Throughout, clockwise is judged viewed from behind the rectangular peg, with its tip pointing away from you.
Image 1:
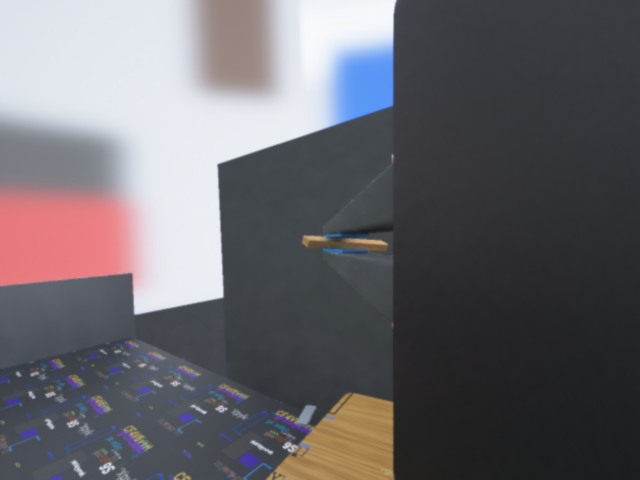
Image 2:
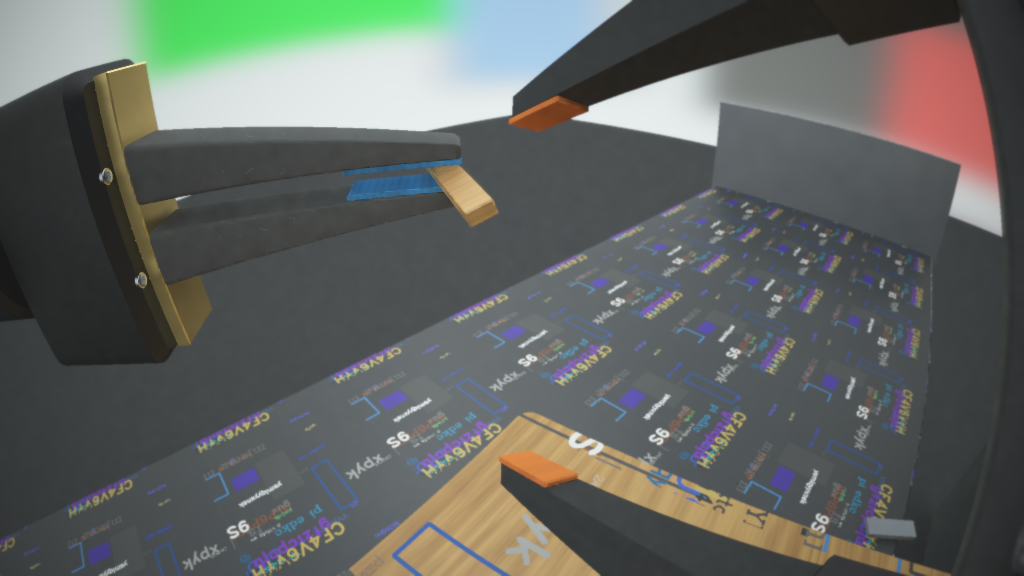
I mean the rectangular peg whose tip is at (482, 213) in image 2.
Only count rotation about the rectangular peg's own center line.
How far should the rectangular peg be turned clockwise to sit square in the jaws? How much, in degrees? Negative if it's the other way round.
-19

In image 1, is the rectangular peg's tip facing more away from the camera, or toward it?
Away
